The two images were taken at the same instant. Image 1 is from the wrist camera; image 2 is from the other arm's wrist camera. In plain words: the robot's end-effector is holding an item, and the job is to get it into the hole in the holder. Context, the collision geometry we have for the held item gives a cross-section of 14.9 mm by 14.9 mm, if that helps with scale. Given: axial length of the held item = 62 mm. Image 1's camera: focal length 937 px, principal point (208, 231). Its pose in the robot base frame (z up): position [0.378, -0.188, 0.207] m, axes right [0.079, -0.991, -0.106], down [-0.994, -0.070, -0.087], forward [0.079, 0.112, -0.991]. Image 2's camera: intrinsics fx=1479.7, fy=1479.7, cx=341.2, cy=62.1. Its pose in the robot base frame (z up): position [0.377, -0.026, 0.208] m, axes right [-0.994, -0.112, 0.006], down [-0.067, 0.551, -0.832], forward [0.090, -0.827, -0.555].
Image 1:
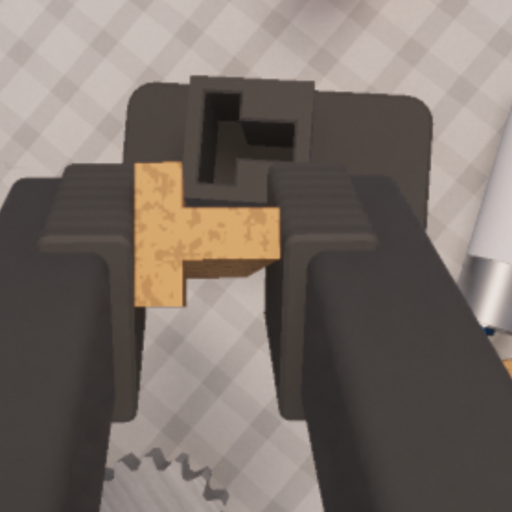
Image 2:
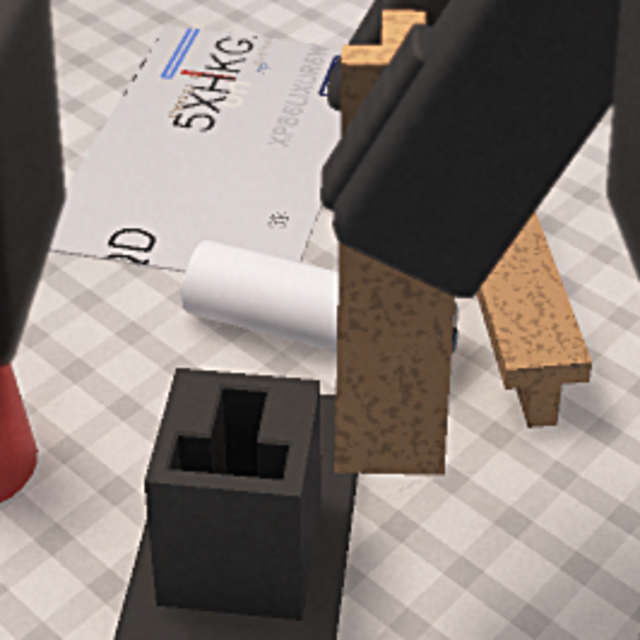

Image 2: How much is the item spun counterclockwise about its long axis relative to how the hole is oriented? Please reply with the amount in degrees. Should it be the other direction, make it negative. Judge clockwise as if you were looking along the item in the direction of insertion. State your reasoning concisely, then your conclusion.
Across its bottom, its midline runs from (336, 435) to (442, 438)
Matched to the hole, that would run from (336, 432) to (442, 441)
So it's rolled about 5° counterclockwise
Final answer: 5
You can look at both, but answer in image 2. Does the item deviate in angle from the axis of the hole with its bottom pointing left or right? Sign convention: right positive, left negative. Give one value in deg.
-1
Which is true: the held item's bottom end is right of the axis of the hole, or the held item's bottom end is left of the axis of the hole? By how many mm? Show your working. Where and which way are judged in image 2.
Bottom at (389, 437), hole at (235, 428)
Gap along the axis ≈ 7.3 mm
Pushed straight in, it lands at (388, 472)
Its miss has a component of 152.2 px right
Scale that way ≈ 6.87 px/mm
Offset = 152.2 / 6.87 = 22.2 mm
Final answer: right, 22.2 mm
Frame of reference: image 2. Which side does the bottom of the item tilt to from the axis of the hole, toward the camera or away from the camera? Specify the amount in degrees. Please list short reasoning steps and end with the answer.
If it were straight, the item would be seen about 42° from end-on
It's seen about 49° from end-on
Its top leans 49 - 42 = 7° away from the camera, so its bottom points toward the camera
Final answer: toward, 7°
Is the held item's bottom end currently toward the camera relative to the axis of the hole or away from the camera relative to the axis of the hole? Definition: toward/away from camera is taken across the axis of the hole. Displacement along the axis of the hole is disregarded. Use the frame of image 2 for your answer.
toward
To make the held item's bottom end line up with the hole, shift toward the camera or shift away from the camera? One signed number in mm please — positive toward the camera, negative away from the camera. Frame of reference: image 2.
-8.6
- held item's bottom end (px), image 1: (202, 263)
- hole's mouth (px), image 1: (247, 139)
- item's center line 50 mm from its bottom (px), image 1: (205, 242)
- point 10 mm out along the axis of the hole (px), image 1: (243, 128)
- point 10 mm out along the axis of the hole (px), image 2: (233, 380)
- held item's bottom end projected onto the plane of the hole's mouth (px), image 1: (206, 265)
